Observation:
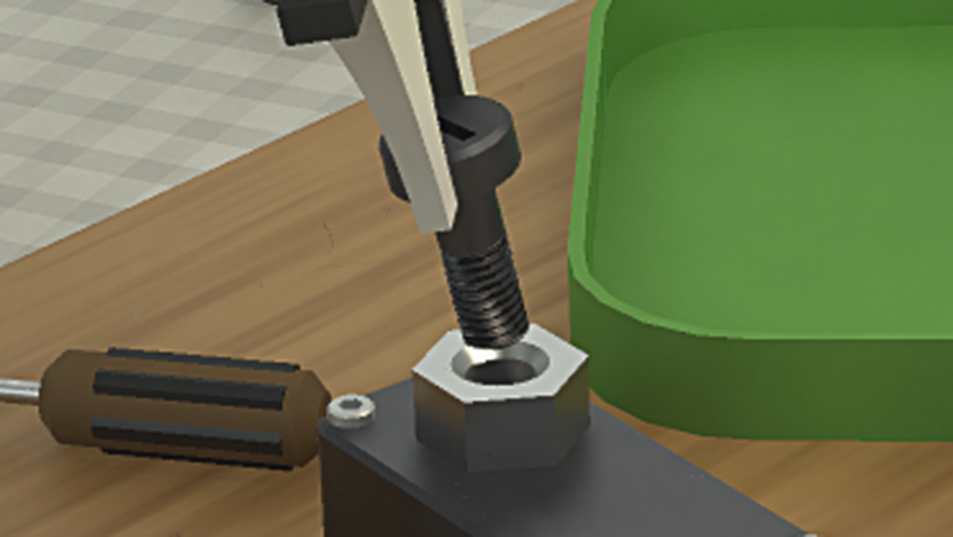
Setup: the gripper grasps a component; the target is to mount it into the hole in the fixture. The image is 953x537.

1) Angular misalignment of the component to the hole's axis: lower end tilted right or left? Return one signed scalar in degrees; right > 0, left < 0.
10

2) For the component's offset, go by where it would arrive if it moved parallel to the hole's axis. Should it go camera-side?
No.

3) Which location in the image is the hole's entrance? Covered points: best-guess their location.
(500, 362)

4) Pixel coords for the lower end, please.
(496, 333)

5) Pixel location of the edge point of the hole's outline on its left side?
(464, 363)

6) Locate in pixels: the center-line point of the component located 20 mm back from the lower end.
(465, 213)

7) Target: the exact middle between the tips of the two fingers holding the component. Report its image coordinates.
(451, 173)

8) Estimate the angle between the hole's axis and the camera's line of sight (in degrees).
62 degrees

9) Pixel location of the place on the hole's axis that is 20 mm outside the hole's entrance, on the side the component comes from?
(495, 237)

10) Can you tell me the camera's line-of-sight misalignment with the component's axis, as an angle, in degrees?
60 degrees

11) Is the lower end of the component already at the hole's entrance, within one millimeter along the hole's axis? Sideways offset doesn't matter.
no

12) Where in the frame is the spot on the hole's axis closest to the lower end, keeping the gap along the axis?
(498, 314)

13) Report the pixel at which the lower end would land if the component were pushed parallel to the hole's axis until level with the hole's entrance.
(498, 382)

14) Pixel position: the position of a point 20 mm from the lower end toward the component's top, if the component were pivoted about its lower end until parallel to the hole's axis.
(491, 207)
